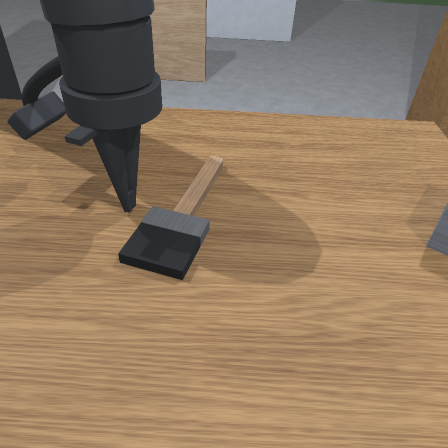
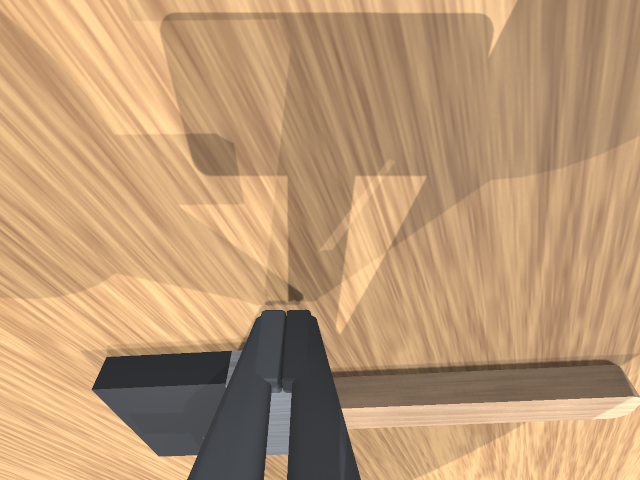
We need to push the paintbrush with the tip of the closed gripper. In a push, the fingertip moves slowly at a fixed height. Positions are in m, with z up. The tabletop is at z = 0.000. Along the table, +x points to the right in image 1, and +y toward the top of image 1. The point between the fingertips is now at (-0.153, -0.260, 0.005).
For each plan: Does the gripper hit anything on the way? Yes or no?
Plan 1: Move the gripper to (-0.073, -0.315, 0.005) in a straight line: Yes
